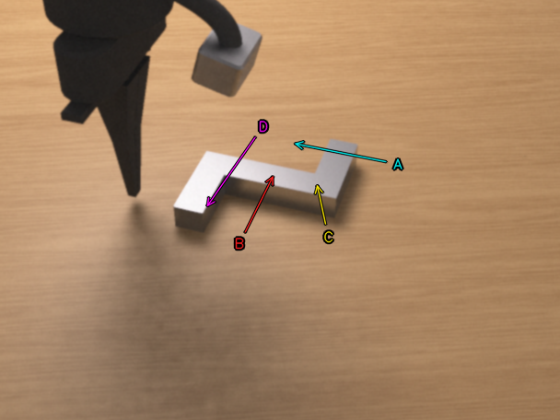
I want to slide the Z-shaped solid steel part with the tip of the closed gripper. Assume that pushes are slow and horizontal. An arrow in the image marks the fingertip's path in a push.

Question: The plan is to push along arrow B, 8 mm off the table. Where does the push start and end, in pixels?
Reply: From (245, 232) to (272, 176)

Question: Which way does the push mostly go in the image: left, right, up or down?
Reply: up

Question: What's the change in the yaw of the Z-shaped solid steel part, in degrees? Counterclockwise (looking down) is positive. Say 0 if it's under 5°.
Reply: 0
